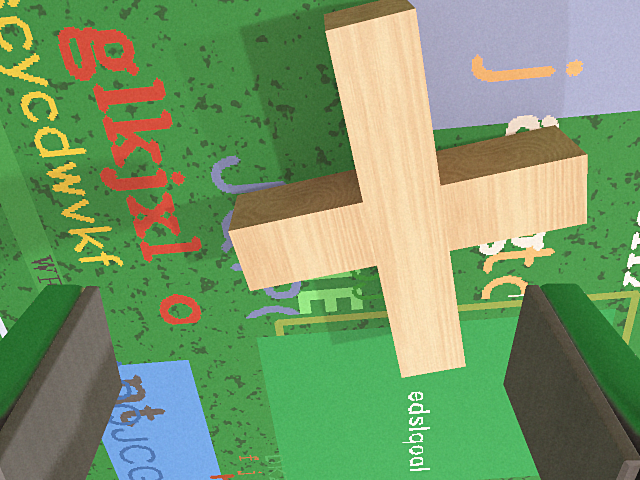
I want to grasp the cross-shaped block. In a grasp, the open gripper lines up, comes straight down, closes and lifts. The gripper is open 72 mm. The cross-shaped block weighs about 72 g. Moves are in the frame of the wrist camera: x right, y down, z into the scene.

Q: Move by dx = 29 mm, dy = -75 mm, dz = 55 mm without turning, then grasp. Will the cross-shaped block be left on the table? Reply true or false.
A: false

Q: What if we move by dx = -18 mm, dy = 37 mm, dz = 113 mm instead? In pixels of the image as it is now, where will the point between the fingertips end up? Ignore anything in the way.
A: (269, 382)

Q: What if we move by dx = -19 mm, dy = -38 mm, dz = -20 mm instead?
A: (180, 100)
